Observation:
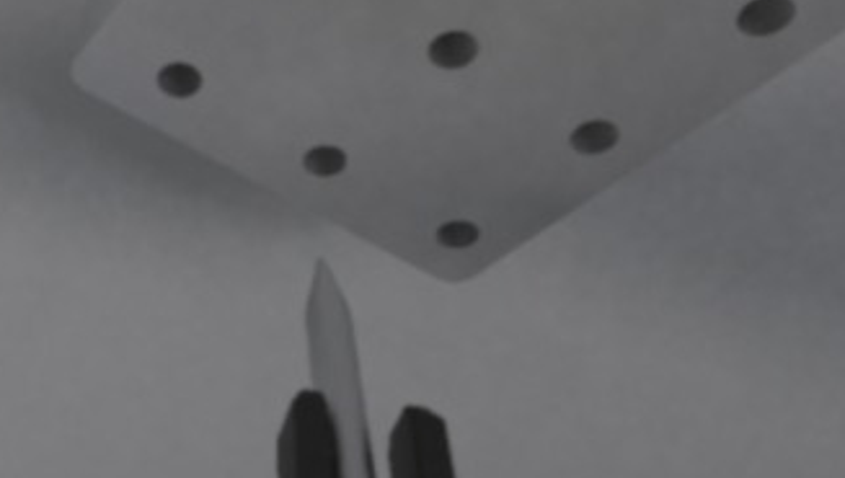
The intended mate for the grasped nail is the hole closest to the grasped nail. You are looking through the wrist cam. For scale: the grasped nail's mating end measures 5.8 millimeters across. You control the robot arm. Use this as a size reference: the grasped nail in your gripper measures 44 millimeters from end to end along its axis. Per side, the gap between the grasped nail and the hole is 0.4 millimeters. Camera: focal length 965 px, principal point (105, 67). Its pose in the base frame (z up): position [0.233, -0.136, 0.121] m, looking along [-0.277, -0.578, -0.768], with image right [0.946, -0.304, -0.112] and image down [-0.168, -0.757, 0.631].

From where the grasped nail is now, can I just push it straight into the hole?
Not yet. Swing the grasped nail's back end 2.4 degrees to the left, pivoting on its leading end. Shift the grasped nail 2 mm to the right and 1 mm further from the camera. Then slide it straight in.

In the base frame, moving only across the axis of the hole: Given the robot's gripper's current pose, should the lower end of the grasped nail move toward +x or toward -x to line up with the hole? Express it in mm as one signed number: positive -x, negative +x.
-2

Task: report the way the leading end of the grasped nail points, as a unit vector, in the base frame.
[-0.04, 0.01, -1.00]

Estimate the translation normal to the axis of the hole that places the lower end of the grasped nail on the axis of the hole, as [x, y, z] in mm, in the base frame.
[1.5, -1.5, 0.0]
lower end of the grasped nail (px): (320, 259)
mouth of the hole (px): (324, 161)
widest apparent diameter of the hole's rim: 45 px
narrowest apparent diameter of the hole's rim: 31 px
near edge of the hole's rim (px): (323, 145)
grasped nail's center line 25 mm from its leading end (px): (343, 436)
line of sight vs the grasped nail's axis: 50.7 degrees
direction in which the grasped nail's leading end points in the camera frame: [0.07, -0.63, 0.77]
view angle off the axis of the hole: 44.7 degrees
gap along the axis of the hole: 19 mm
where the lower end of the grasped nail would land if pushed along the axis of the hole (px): (312, 155)
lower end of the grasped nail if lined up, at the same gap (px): (334, 265)
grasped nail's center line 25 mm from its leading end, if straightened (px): (333, 435)
